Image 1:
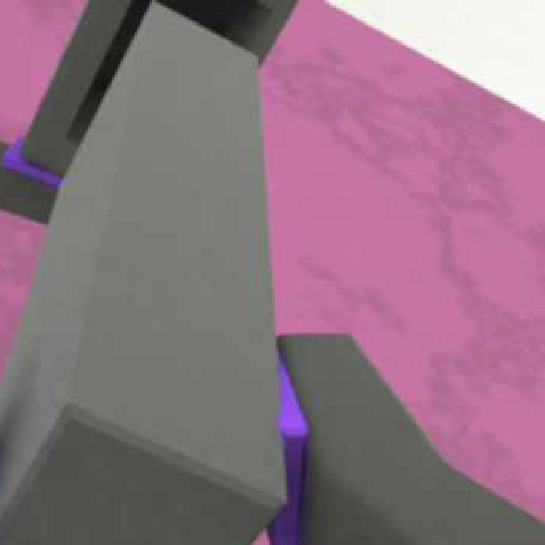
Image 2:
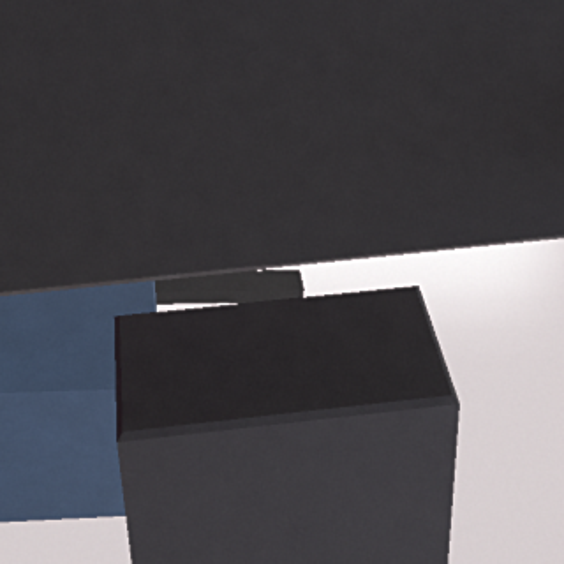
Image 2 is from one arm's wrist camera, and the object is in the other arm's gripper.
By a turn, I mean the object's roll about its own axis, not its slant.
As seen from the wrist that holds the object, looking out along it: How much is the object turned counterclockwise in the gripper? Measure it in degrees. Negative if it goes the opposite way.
-27
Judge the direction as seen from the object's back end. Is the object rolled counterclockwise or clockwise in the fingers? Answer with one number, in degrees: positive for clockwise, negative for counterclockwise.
27
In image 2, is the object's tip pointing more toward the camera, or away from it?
Toward
